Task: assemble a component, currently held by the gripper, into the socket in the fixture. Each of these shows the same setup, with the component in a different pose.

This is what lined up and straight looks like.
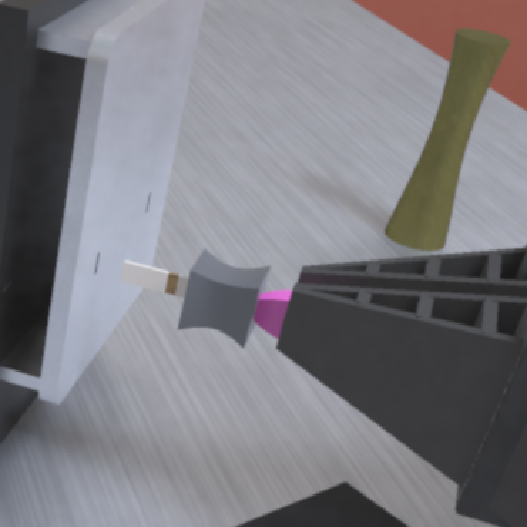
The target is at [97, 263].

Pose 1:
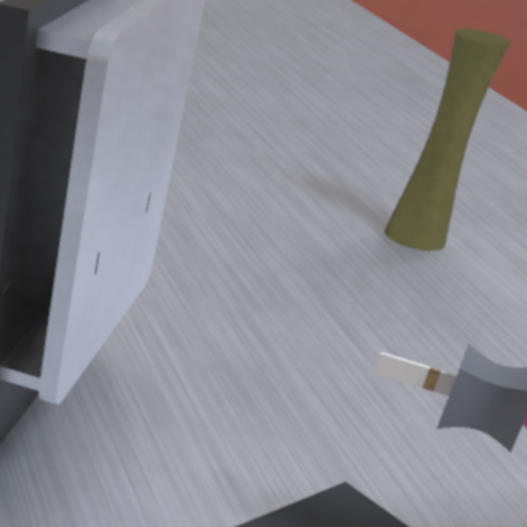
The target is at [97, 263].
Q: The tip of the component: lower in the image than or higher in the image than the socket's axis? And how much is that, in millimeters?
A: Lower, 4.2 mm

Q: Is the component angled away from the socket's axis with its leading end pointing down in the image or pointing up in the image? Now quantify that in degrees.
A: Up, 2°

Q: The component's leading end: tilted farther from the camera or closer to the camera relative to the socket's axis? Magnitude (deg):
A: Farther, 5°
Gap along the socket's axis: 59.0 mm

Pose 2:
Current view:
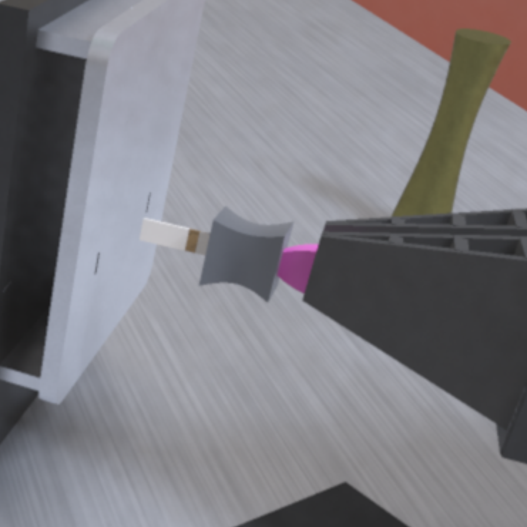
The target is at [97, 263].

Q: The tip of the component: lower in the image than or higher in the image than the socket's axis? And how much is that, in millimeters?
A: Higher, 8.9 mm

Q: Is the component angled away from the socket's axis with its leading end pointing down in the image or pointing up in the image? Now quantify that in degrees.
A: Down, 1°

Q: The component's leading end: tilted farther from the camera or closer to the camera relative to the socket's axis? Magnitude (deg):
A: 0°

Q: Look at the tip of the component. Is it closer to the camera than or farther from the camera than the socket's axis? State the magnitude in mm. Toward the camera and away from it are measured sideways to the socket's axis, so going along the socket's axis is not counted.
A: Closer, 3.7 mm
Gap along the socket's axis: 7.8 mm

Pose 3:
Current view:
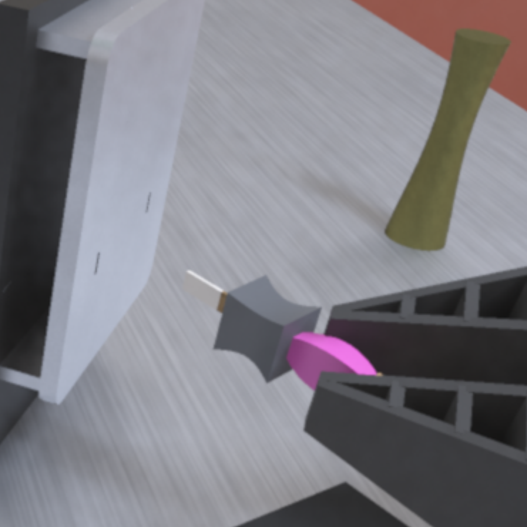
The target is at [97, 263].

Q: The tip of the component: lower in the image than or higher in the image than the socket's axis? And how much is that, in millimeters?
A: Higher, 1.5 mm

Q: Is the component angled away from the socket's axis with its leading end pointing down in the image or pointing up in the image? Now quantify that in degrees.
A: Up, 14°

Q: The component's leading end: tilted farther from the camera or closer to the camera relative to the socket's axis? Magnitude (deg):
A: Farther, 23°

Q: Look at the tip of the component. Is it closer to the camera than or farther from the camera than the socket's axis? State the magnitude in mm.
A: Farther, 3.6 mm
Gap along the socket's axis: 17.9 mm

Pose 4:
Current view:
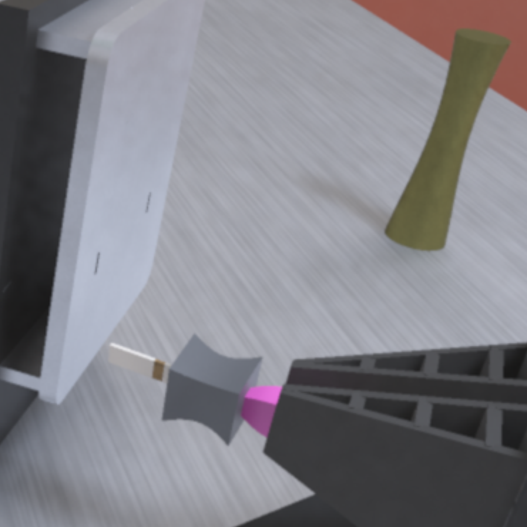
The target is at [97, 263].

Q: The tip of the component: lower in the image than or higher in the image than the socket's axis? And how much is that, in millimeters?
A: Lower, 16.3 mm

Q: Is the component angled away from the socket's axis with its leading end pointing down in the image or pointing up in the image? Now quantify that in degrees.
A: Up, 3°

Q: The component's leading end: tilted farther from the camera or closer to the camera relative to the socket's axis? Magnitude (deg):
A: Farther, 6°

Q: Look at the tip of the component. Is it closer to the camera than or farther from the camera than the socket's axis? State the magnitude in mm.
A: Closer, 12.7 mm
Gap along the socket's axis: 10.1 mm

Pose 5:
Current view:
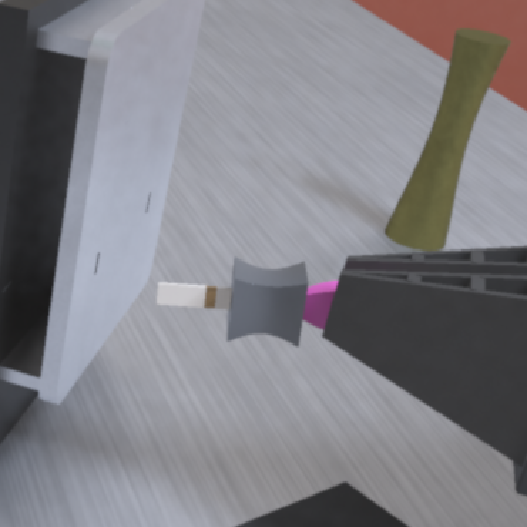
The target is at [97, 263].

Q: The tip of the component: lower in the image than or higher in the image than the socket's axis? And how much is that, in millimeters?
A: Lower, 2.6 mm

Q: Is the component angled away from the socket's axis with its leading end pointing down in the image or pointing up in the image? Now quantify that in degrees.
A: Down, 11°

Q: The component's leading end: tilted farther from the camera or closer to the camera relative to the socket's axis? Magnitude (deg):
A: Closer, 9°

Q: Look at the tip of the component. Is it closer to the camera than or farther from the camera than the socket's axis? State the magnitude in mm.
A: Closer, 4.6 mm
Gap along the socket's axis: 14.5 mm

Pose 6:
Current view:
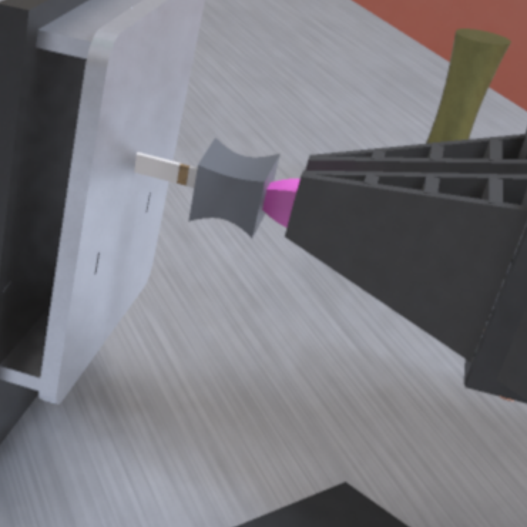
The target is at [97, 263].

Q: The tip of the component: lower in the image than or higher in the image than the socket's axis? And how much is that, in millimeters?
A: Higher, 21.7 mm

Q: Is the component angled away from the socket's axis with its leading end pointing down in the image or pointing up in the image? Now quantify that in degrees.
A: Up, 1°

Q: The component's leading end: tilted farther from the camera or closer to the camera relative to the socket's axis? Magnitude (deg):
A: Farther, 1°

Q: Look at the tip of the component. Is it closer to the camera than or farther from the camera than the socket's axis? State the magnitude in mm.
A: Farther, 10.3 mm
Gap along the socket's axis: 0.2 mm

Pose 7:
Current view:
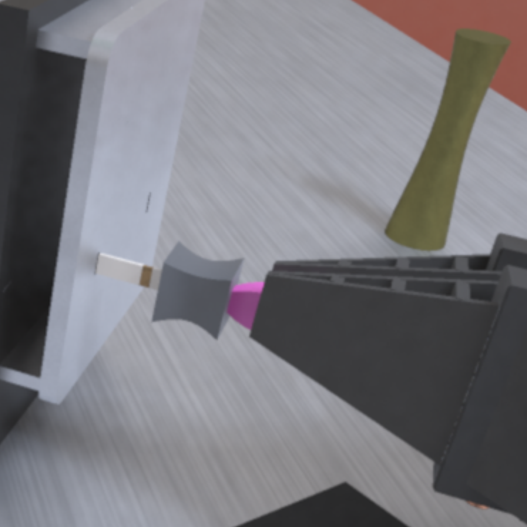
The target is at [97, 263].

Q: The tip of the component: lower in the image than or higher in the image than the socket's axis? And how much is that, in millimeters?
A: Higher, 0.1 mm

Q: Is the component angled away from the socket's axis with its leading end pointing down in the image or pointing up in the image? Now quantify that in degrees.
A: 0°

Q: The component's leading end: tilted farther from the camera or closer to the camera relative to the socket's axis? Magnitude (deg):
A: 0°

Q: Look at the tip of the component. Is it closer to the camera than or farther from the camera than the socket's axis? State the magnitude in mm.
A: Closer, 0.2 mm
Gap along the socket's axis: 0.2 mm
